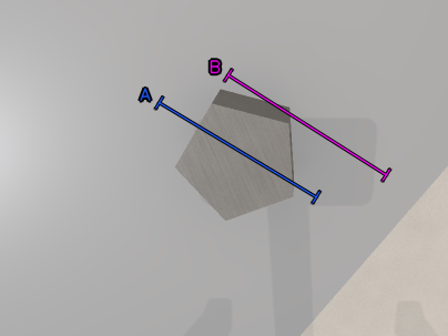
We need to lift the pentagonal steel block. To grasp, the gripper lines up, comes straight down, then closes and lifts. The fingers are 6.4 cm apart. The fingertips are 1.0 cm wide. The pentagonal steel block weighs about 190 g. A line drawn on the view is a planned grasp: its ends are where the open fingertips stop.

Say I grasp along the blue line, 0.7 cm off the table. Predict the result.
It's held firmly, and lifts cleanly.
